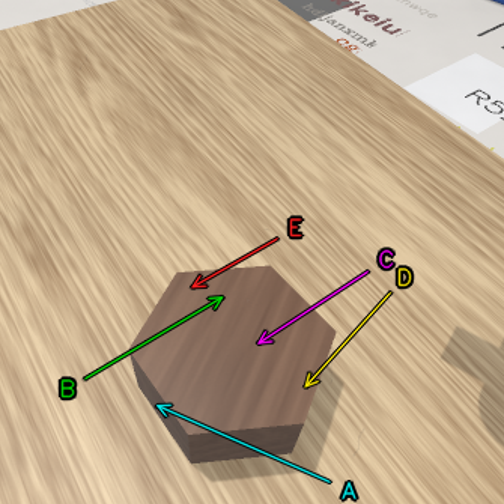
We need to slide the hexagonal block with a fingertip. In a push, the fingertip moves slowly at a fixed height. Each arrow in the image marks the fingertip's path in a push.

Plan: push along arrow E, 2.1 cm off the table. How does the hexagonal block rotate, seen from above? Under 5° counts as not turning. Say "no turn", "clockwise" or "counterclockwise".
counterclockwise
